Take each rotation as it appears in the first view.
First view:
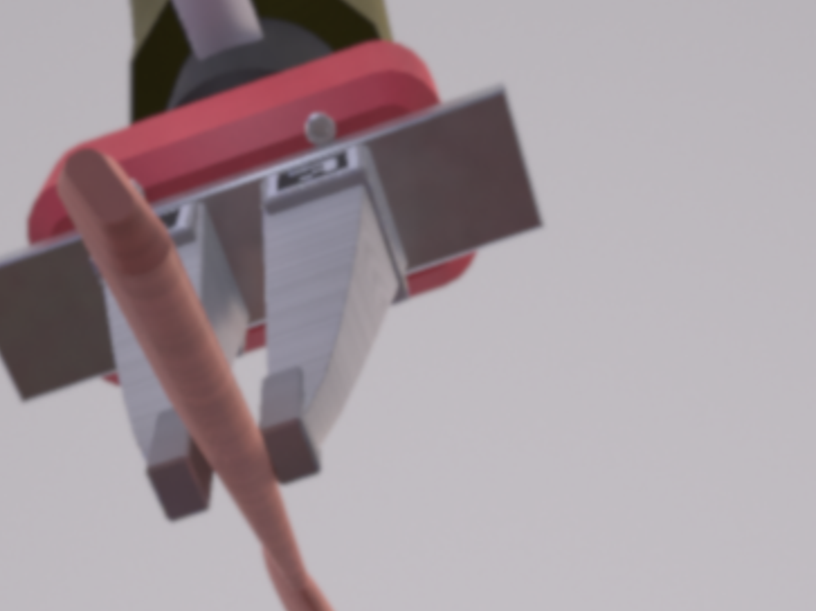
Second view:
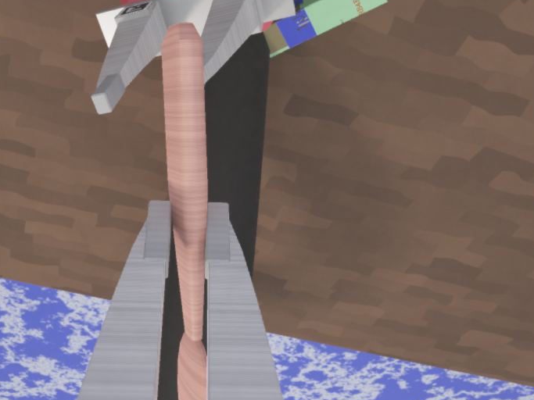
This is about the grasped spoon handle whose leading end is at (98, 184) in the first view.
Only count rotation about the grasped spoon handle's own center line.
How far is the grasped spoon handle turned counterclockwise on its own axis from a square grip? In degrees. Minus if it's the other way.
+19
